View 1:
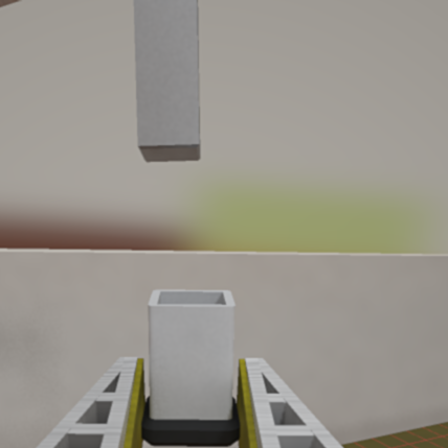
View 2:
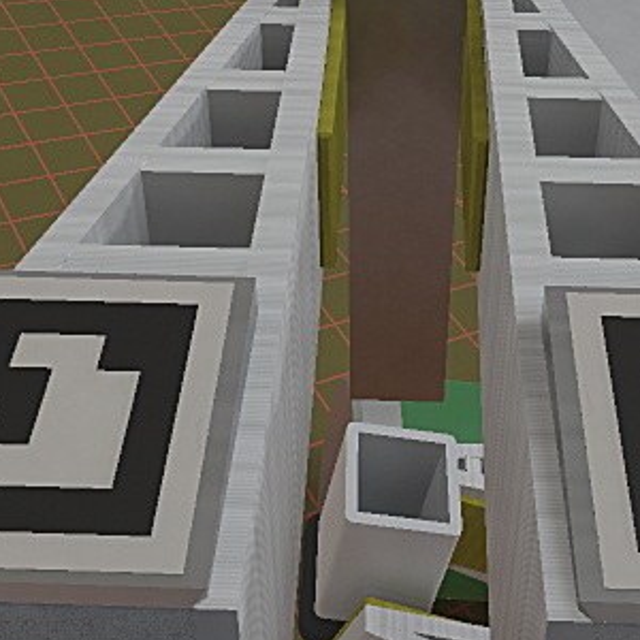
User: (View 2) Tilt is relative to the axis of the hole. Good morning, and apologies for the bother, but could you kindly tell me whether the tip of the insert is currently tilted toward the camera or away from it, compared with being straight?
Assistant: Away
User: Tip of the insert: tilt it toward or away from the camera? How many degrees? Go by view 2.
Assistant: Toward, 4.6°
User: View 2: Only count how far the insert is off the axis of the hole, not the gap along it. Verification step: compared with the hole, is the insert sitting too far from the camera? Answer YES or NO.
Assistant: NO
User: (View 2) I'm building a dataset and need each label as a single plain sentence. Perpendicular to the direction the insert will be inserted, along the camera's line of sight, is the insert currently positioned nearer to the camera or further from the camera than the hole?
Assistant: It is positioned nearer to the camera.
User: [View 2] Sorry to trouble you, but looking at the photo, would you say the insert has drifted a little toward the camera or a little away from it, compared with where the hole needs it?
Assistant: toward
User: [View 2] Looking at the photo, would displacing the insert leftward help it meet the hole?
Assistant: No
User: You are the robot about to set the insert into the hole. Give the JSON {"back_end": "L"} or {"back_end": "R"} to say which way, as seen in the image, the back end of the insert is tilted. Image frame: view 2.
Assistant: {"back_end": "L"}
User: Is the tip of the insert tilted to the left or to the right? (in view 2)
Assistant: The tip is tilted to the right.
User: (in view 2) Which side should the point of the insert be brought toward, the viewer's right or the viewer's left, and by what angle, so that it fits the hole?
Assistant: The viewer's left, 10.6°
